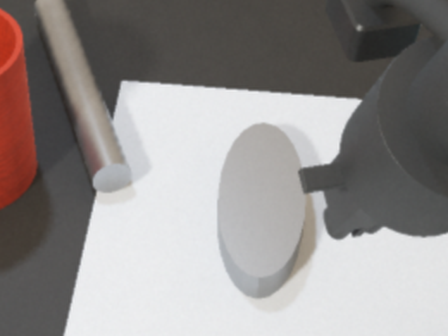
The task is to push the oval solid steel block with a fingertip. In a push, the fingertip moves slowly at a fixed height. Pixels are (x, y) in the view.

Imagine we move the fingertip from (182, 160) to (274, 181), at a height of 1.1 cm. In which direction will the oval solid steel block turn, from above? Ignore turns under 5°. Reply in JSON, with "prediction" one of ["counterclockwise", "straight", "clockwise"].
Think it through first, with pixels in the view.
In the view, it goes mostly right.
The center of mass is at (260, 205).
The push's line passes above the center of mass.
Pushing right, above the center of mass, turns it clockwise.
Answer: {"prediction": "clockwise"}
